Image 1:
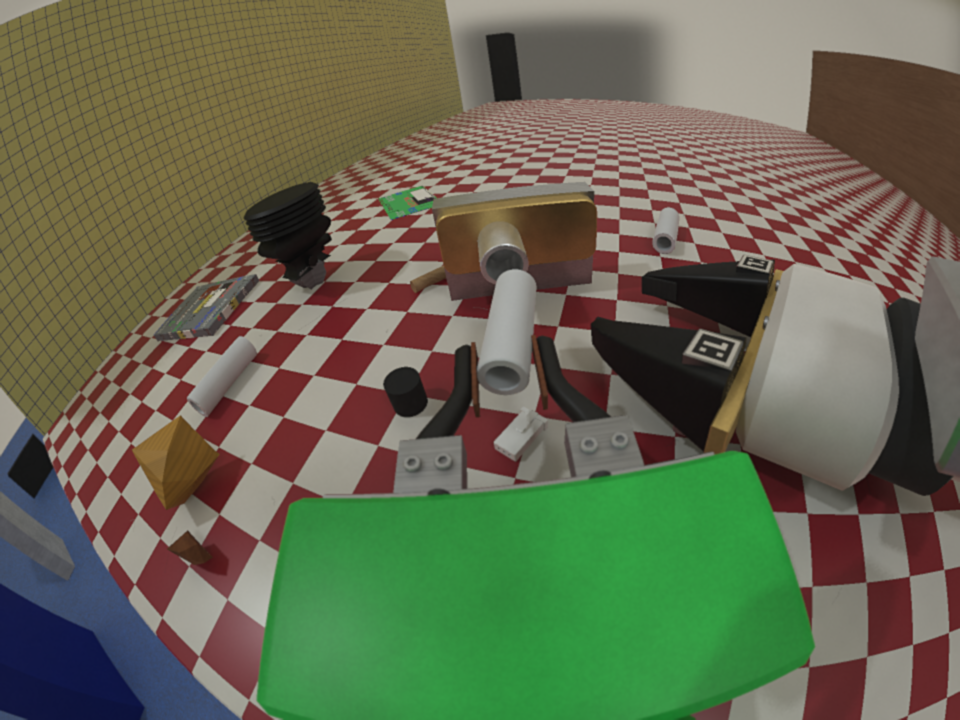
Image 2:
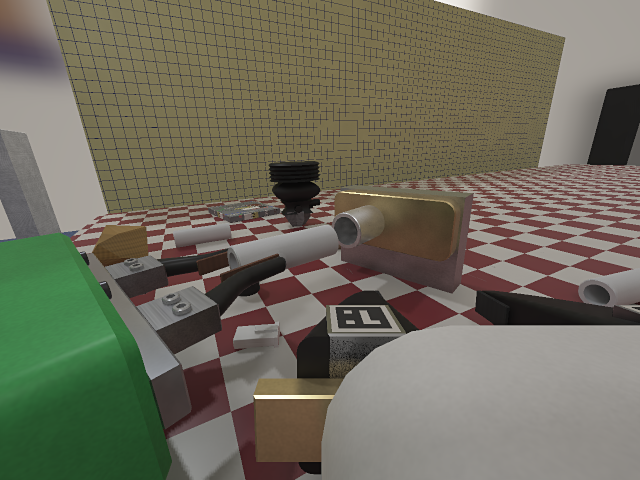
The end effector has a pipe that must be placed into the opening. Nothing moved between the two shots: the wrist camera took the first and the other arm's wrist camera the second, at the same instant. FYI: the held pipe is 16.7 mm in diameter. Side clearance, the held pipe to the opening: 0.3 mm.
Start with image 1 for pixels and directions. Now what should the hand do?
Swing the pipe's back end 11.5° to the right, pivoting on its leading end. Move the pipe 2.8 mm to the left. Then push it straight in.
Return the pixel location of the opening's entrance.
x=504, y=266
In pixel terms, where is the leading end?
x=516, y=286
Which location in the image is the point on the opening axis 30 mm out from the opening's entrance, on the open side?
x=512, y=303
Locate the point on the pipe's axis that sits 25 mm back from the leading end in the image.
x=510, y=324
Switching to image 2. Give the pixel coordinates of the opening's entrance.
x=345, y=231
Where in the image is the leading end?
x=328, y=240
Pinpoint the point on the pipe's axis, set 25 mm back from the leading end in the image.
x=288, y=250
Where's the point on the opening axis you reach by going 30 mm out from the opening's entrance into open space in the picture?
x=310, y=244
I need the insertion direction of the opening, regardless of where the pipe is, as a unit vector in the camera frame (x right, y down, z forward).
[0.67, -0.26, 0.70]
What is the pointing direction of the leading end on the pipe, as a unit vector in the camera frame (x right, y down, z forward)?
[0.80, -0.21, 0.56]
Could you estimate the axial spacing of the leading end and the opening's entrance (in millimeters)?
18.7 mm
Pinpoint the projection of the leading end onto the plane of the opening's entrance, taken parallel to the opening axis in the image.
x=349, y=231
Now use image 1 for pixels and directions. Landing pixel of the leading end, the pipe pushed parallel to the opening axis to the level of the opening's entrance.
x=510, y=265
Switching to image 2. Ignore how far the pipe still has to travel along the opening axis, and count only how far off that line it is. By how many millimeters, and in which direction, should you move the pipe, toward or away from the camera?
2.6 mm away from the camera
